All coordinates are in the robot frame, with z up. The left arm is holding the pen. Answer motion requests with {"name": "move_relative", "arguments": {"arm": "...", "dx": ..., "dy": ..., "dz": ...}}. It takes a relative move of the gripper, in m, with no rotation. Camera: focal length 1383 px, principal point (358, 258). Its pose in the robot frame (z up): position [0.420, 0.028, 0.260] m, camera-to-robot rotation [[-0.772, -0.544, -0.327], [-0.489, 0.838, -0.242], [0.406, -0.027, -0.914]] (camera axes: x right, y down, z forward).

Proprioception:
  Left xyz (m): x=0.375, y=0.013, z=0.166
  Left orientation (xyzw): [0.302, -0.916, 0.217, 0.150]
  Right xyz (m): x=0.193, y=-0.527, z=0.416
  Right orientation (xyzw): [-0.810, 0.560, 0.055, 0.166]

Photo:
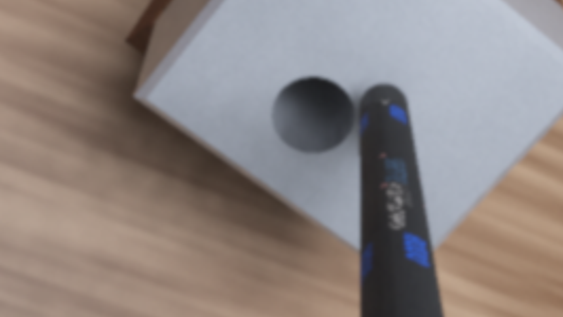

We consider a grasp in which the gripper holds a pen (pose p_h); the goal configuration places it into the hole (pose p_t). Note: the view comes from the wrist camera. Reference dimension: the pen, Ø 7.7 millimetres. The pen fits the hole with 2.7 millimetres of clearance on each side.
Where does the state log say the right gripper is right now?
x=0.193, y=-0.527, z=0.416

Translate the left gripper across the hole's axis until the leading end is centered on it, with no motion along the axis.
{"name": "move_relative", "arguments": {"arm": "left", "dx": 0.007, "dy": 0.007, "dz": -0.005}}
